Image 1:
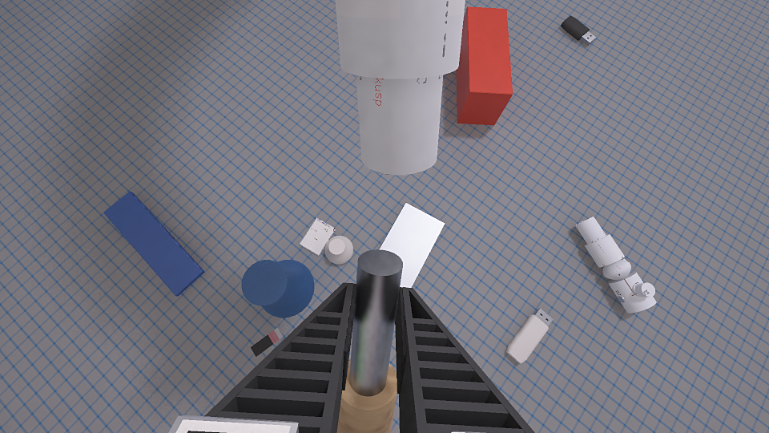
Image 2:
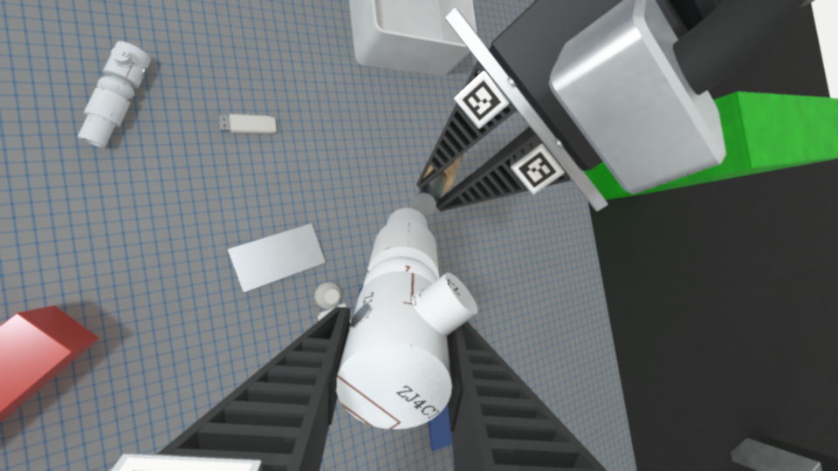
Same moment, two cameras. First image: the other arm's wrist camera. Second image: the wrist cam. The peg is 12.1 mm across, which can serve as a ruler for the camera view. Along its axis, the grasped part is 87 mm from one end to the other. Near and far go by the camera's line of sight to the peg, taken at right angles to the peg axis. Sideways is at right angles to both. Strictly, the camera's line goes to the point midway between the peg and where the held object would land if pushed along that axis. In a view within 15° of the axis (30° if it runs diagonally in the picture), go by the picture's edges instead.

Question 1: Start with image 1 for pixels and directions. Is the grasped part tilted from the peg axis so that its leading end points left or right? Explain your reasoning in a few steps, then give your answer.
Leading end at (398, 157)
20 mm back along its center line: (399, 67)
If it were straight, that would be at (409, 65)
The difference has a component of 10.0 px left
At about 4.88 px/mm, that's 10.0 / 4.88 = 2.0 mm
Its back end leans asin(2.0 / 20) = 6° that way, so its leading end points right
=> right

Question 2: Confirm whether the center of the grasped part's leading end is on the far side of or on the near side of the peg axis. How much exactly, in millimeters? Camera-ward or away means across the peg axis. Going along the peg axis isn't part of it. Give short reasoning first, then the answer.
Image 1: leading end at (398, 157), peg at (380, 261)
Image 2: leading end at (407, 226), peg at (424, 204)
Let g be the gap along the axis, d the offset away from image 1's camera, and s the offset to the right in image 1
s ≈ 1.7 mm
In image 1 it looks 24.4 mm out along the axis: 0.83 g + 0.56 d - 0.01 s = 24.4
In image 2 it looks 11.8 mm out along the axis: 0.4 g + 0.83 d - 0.4 s = 11.8
Solving: g = 28.6 mm, d = 1.3 mm
=> far side, 1.3 mm

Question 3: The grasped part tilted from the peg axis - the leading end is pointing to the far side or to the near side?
far side
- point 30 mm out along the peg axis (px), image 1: (392, 152)
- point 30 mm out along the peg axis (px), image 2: (411, 229)
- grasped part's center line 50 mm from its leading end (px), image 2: (401, 291)
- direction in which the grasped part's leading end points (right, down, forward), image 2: [-0.01, -0.39, 0.92]
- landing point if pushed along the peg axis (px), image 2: (419, 203)
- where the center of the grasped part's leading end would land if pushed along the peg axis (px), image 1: (387, 259)
